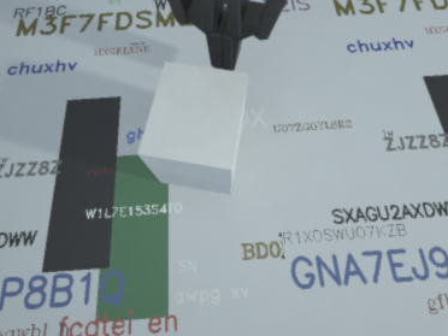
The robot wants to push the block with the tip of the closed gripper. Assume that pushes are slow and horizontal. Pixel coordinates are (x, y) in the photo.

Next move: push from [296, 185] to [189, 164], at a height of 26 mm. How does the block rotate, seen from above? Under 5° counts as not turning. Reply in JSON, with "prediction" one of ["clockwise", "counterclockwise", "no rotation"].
{"prediction": "clockwise"}
